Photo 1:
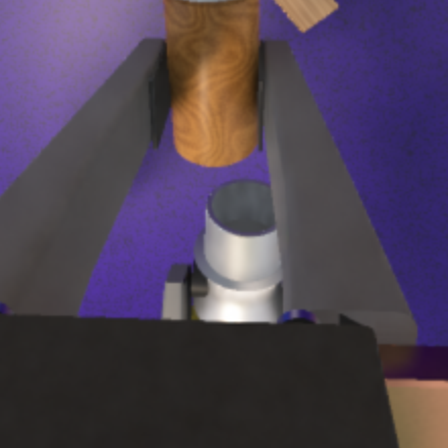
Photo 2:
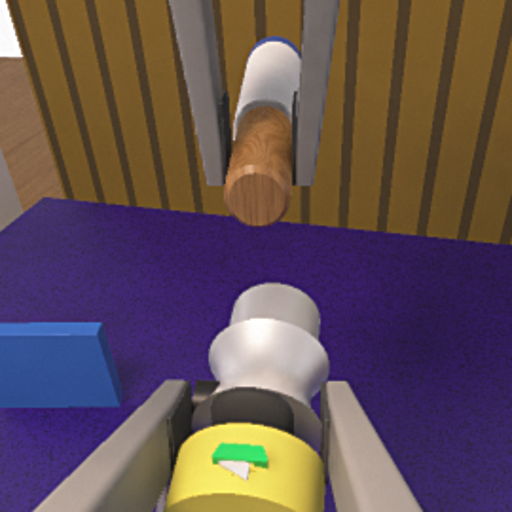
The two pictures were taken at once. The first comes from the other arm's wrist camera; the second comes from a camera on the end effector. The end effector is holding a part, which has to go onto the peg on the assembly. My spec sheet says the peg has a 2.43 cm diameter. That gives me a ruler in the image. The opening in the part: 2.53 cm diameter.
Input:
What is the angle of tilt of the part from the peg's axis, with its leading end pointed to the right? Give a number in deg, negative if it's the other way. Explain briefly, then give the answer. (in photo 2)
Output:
Leading end at [276, 318]
50 mm back along its center line: [257, 435]
If it were straight, that would be at [267, 435]
The difference has a component of 9.6 px to the left
At about 3.55 px/mm, that's 9.6 / 3.55 = 2.7 mm
Its tail end leans asin(2.7 / 50) = 3° that way, so its leading end points to the right
Final answer: 3

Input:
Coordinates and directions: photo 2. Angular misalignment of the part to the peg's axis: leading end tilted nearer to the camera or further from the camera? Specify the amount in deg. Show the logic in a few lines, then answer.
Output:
If it were straight, the part would be seen about 40° from end-on
It's seen about 41° from end-on
Its tail end leans 41 - 40 = 1° further from the camera, so its leading end points nearer to the camera
Final answer: 1 deg nearer

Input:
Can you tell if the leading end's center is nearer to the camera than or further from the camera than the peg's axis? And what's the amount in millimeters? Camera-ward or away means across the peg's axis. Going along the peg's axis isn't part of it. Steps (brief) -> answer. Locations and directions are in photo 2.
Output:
Photo 2: leading end at [276, 318], peg at [256, 200]
Photo 1: leading end at [247, 206], peg at [216, 144]
Let g be the gap along the axis, d the offset away from photo 2's camera, and s the offset to the right in photo 2
s ≈ 11.2 mm
In photo 2 it looks 35.9 mm out along the axis: 0.5 g + 0.87 d - 0.04 s = 35.9
In photo 1 it looks 22.0 mm out along the axis: 0.79 g - 0.62 d - 0.03 s = 22.0
Solving: g = 42.1 mm, d = 17.6 mm
Final answer: 17.6 mm further

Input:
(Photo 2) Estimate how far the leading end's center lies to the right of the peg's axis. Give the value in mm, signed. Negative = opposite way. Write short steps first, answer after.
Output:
Leading end at [276, 318], peg at [256, 200]
Gap along the axis ≈ 42.3 mm
Pushed straight on, it lands at [282, 246]
Its miss has a component of 30.1 px to the right
Scale that way ≈ 2.7 px/mm
Offset = 30.1 / 2.7 = 11.1 mm
Final answer: 11.1
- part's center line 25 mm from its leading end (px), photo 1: [243, 254]
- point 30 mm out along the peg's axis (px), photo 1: [218, 218]
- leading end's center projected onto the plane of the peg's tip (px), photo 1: [247, 107]

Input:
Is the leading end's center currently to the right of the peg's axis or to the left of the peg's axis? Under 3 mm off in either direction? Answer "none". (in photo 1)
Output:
right

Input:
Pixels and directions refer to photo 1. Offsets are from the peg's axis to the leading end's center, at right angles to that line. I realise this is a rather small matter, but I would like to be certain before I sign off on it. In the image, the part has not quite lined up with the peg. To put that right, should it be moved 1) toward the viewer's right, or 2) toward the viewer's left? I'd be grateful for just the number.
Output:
2

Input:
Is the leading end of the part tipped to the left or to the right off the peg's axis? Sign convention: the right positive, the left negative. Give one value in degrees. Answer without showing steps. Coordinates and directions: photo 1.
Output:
3

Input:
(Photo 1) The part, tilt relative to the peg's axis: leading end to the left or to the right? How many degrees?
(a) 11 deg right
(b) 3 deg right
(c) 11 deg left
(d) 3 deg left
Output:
b
